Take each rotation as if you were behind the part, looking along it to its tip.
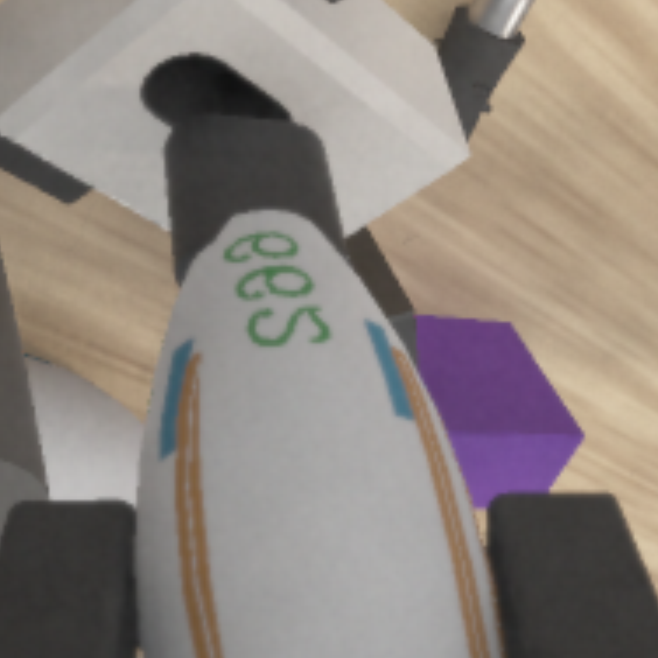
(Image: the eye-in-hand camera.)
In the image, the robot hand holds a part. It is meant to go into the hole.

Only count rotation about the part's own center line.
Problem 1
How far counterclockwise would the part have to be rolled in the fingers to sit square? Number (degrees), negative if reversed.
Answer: 17
